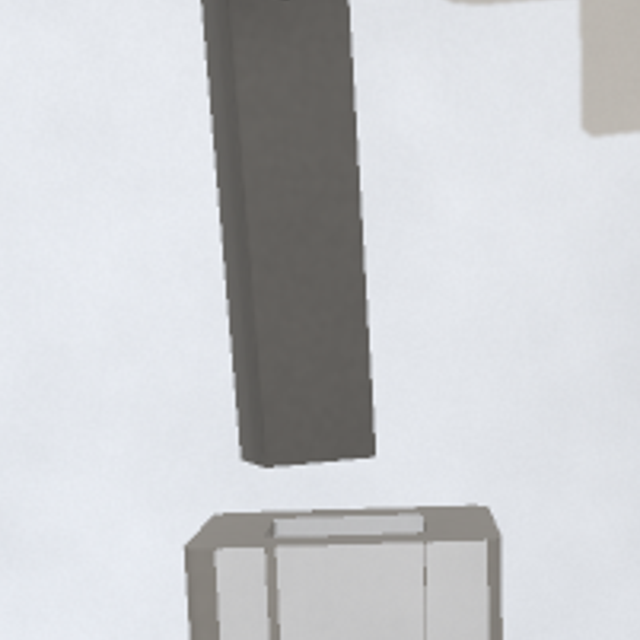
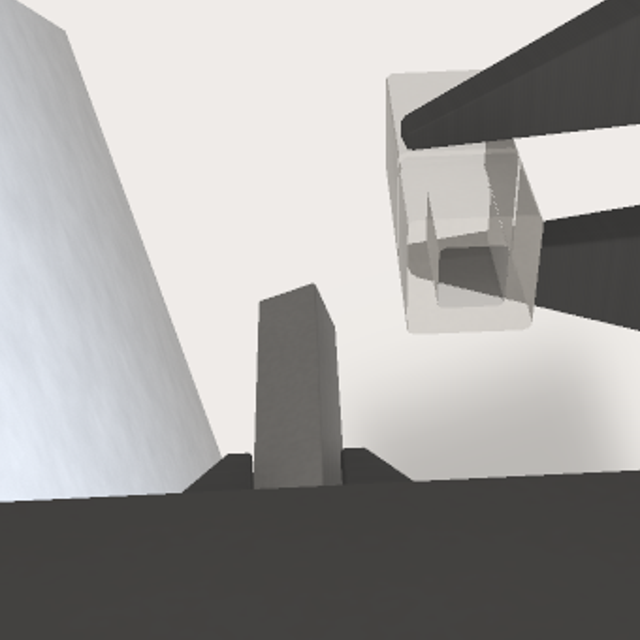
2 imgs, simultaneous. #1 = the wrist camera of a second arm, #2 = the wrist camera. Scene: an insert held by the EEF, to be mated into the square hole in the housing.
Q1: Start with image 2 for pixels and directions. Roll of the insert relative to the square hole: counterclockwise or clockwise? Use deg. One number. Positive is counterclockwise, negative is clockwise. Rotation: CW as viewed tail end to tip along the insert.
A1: +18

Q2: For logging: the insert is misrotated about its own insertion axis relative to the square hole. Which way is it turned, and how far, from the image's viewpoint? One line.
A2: counterclockwise 18 degrees

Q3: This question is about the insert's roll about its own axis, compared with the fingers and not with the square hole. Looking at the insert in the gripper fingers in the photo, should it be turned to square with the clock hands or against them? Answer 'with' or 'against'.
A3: with

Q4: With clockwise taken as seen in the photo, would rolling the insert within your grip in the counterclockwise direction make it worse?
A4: Yes

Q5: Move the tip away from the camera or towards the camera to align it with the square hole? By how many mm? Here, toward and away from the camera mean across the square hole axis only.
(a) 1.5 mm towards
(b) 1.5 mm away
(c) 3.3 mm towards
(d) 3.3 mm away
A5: a
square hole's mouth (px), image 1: (346, 525)
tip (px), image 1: (307, 458)
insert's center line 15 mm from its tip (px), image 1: (290, 234)
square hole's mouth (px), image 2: (472, 277)
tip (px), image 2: (297, 316)
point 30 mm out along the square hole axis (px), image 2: (505, 417)
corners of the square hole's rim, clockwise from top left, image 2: (439, 248), (509, 245), (504, 305), (437, 308)
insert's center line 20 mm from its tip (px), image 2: (299, 411)
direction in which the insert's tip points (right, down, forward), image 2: [-0.04, -0.70, 0.71]
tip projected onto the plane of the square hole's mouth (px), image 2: (297, 307)
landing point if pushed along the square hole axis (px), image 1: (308, 487)

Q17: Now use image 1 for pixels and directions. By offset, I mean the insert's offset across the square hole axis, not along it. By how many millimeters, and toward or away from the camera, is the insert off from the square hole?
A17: 23.8 mm away from the camera.

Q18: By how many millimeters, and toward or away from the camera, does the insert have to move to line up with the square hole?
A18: 23.8 mm toward the camera.
